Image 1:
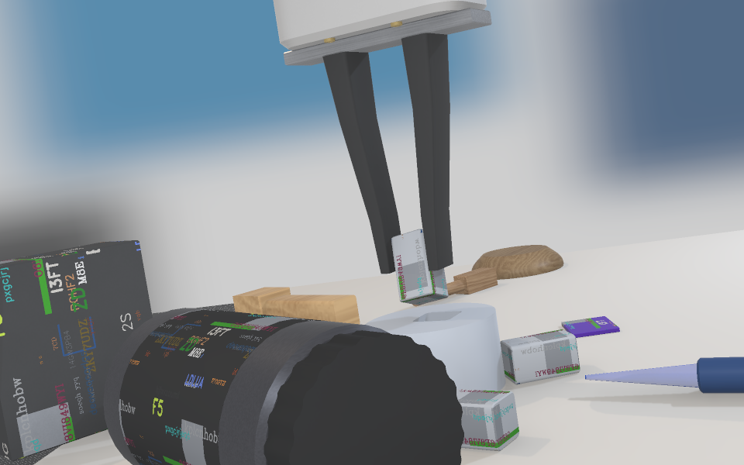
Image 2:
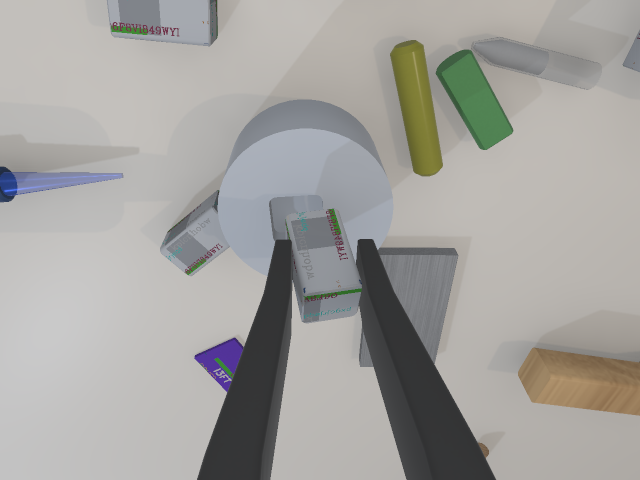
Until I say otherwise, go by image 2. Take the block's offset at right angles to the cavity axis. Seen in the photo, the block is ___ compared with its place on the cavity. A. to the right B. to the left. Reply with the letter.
A
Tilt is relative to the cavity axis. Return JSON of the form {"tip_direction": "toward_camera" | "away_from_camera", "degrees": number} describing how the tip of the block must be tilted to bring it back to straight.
{"tip_direction": "away_from_camera", "degrees": 19}
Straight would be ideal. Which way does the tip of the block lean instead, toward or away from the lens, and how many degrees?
Toward the lens, 19°
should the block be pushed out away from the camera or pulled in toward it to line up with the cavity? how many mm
pushed out away from the camera, 1.3 mm
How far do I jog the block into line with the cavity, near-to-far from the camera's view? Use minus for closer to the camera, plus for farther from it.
+1.3 mm
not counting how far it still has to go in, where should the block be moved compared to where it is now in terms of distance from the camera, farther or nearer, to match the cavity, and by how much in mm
farther, 1.3 mm
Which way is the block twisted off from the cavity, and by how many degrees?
Clockwise, 4°
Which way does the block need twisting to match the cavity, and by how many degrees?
Counterclockwise, 4°
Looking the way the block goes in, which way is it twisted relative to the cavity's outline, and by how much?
Clockwise, 4°
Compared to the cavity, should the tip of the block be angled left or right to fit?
Right.
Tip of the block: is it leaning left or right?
Left.
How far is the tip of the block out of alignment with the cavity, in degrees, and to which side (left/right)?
10 degrees, left
